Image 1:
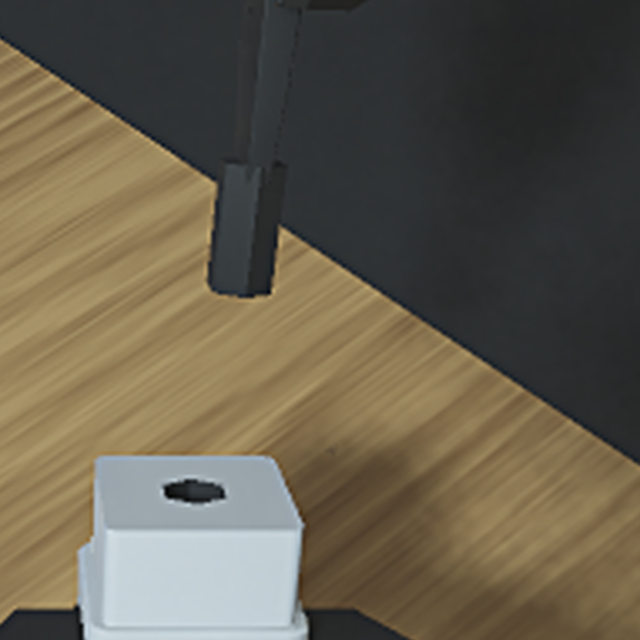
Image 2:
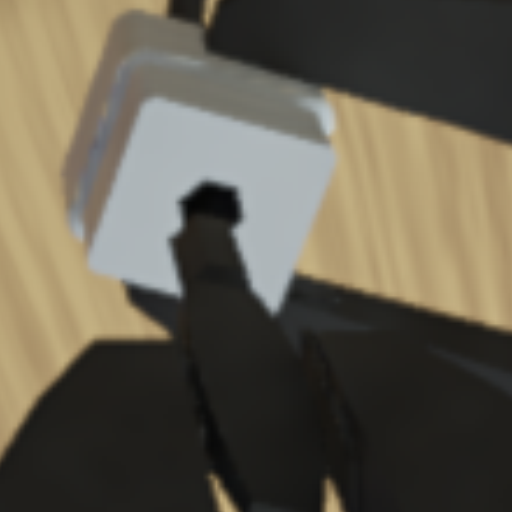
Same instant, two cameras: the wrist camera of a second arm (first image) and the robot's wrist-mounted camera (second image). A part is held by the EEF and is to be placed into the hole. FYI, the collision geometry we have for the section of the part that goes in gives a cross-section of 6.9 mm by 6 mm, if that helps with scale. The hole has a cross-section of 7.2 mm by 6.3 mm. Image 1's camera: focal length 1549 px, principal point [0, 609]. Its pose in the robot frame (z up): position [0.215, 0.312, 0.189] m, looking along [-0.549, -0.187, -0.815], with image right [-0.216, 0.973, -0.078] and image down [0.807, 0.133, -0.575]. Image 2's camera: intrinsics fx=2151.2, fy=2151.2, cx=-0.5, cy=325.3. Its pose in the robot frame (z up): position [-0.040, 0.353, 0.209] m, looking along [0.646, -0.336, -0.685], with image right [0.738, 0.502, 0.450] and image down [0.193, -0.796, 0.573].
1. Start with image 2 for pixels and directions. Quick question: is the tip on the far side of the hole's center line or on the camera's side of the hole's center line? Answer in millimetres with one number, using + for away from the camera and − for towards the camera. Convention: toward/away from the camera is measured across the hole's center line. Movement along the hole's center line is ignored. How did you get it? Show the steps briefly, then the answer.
Image 2: tip at [203, 246], hole at [211, 210]
Image 1: tip at [238, 290], hole at [194, 491]
Let g be the gap along the axis, d the offset away from image 2's camera, and s the offset to the right in image 2
s ≈ -1.6 mm
In image 2 it looks 2.9 mm out along the axis: 0.41 g + 0.91 d + 0.01 s = 2.9
In image 1 it looks 20.3 mm out along the axis: 0.93 g - 0.25 d - 0.28 s = 20.3
Solving: g = 19.8 mm, d = -5.7 mm
Final answer: -5.7
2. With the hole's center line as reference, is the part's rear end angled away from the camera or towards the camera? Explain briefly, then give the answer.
If it were straight, the part would be seen about 25° from end-on
It's seen about 22° from end-on
Its rear end leans 25 - 22 = 3° towards the camera, so its tip points away from the camera
Final answer: towards
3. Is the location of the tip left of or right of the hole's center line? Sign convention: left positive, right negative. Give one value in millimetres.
1.6
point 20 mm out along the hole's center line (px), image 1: [205, 301]
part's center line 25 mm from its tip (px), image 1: [269, 25]
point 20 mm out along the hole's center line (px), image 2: [235, 295]
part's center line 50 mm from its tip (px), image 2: [279, 501]
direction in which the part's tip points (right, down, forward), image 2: [-0.02, -0.39, 0.92]
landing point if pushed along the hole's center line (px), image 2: [181, 164]
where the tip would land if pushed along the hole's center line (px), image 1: [225, 475]
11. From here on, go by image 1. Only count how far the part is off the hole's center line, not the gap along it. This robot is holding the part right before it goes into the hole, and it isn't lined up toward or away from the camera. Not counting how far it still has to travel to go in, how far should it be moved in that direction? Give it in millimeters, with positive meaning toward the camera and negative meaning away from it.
+5.0 mm
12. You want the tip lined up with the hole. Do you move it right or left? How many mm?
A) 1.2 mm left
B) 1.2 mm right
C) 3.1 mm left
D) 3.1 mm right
C
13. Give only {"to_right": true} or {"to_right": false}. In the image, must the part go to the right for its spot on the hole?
{"to_right": false}
